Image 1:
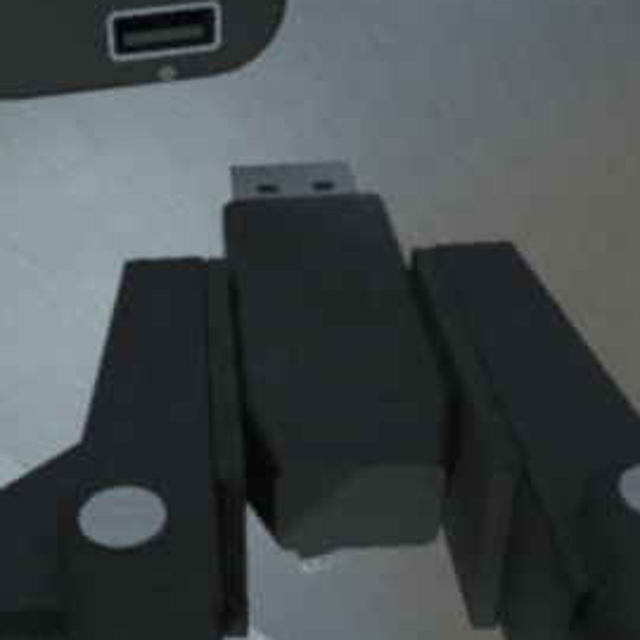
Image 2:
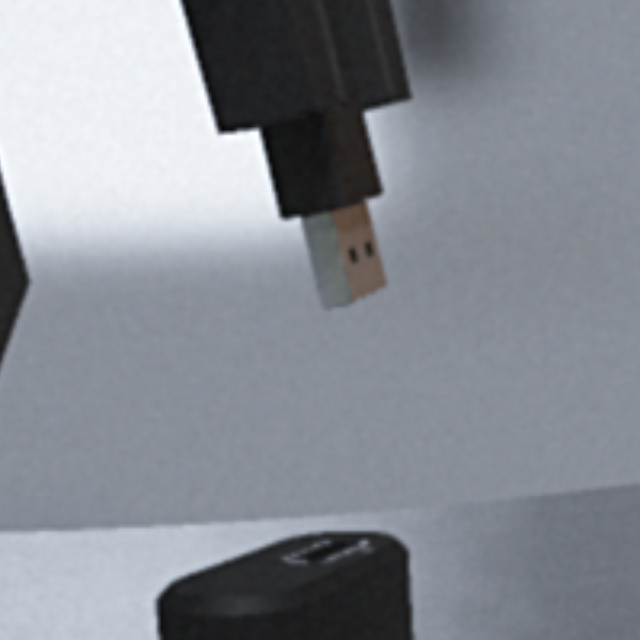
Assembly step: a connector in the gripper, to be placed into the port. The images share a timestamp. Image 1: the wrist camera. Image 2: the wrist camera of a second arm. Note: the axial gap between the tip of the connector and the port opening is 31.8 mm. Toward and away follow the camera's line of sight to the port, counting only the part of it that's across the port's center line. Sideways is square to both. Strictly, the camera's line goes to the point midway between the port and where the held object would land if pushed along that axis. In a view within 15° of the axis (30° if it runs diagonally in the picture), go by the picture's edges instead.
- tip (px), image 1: (289, 183)
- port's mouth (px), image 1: (164, 31)
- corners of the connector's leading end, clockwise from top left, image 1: (229, 165), (350, 159), (349, 200), (230, 206)
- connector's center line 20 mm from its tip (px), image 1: (311, 285)
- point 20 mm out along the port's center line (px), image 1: (199, 109)
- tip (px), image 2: (356, 298)
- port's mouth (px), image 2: (327, 551)
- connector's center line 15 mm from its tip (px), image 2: (328, 185)
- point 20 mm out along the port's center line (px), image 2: (317, 394)
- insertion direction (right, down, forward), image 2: [0.06, 0.99, -0.12]
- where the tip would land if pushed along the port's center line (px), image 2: (370, 541)
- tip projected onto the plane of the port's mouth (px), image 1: (218, 47)

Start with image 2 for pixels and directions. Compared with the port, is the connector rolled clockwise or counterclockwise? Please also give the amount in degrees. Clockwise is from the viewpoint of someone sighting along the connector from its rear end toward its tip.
1° counterclockwise

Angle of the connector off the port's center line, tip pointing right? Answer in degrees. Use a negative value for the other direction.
11

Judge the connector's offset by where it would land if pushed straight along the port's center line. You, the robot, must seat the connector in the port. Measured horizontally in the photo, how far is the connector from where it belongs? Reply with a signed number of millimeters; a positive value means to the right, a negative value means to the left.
+5.6 mm

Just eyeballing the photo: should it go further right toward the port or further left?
It should go further left.

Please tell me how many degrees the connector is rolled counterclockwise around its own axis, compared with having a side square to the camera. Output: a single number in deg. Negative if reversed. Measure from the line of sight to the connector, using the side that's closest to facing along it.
-25

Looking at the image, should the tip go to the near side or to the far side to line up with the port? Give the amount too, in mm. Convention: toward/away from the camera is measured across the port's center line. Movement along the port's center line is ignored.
4.6 mm to the near side

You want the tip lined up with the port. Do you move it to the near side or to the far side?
near side

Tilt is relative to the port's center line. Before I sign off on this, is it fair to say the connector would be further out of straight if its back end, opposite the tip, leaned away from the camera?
No

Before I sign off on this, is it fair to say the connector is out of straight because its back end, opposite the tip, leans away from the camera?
No

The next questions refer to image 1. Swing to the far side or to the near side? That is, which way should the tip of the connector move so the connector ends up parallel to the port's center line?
near side

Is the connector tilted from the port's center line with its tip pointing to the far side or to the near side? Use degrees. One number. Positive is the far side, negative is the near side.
10

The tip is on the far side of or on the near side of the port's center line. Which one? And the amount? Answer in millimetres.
5.3 mm to the far side
